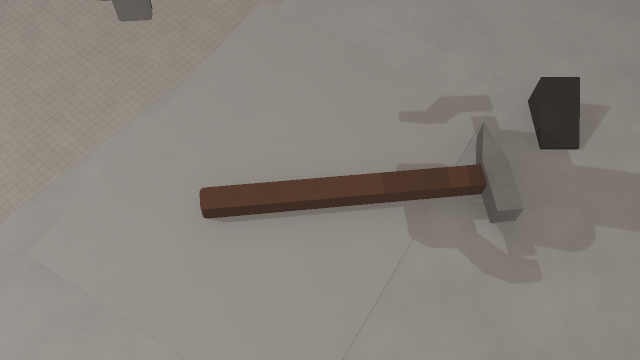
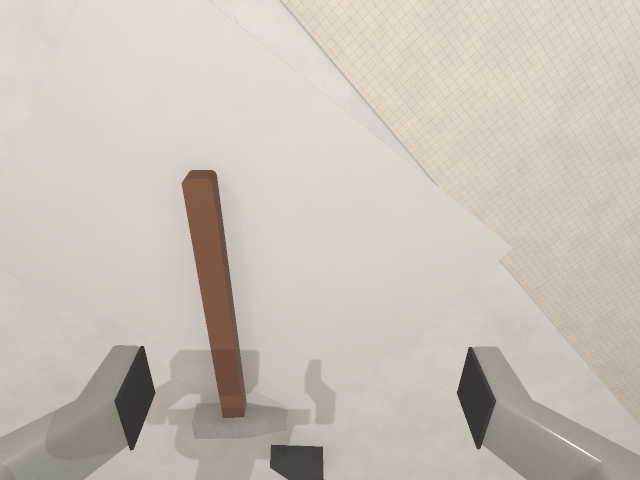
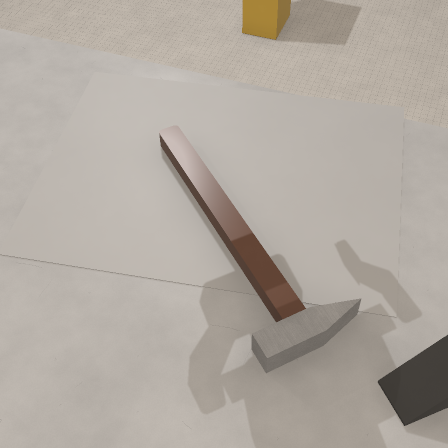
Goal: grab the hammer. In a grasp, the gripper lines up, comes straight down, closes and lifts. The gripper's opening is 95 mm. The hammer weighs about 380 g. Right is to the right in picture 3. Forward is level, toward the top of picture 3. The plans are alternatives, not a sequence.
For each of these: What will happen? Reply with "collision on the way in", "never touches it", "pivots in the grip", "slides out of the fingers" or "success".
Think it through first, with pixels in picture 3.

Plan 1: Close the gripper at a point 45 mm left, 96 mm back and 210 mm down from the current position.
Open fingertips: [140, 191] and [229, 160]
Their height above the table: -3 mm
Way in: a finger hits the table at [225, 152].
Answer: collision on the way in

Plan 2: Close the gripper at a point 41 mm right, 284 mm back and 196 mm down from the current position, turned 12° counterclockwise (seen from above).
Open fingertips: [238, 366] and [329, 301]
Their height above the table: 11 mm
Way in: clear.
The fingers overlap it by 12 mm from their tips.
Width at the pads: 67 mm
Once gripped, the pads press on it about 15° from head-on.
Weight: about 380 g
Center of mass: [287, 313], 14 mm horizontally from the middle of where it's gripped
The pads can hold that.
Answer: success

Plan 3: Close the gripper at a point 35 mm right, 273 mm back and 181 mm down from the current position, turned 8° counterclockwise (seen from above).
Open fingertips: [227, 341] and [325, 283]
Their height above the table: 26 mm
Way in: clear.
Between the pads: nothing. They close 3 mm short of it.
Answer: never touches it

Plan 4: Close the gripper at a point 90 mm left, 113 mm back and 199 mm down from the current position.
Open fingertips: [90, 196] and [183, 164]
Their height above the table: 9 mm
Way in: a finger hits the hammer at [186, 164].
Answer: collision on the way in

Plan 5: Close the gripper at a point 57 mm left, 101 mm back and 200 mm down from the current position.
Open fingertips: [126, 187] and [216, 156]
Their height above the table: 7 mm
Way in: clear.
The fingers overlap it by 11 mm from their tips.
Width at the pads: 23 mm
Once gripped, the pads press on it about 5° from head-on.
Weight: about 380 g
Center of mass: [287, 313], 193 mm horizontally from the middle of where it's gripped
That's more twist than the pads can resist.
Answer: pivots in the grip

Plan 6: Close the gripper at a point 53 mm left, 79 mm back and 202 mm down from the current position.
Open fingertips: [133, 172] and [221, 142]
Their height above the table: 5 mm
Way in: clear.
The fingers overlap it by 12 mm from their tips.
Width at the pads: 21 mm
Once gripped, the pads press on it head-on.
Weight: about 380 g
Center of mass: [287, 313], 211 mm horizontally from the middle of where it's gripped
That's more twist than the pads can resist.
Answer: pivots in the grip
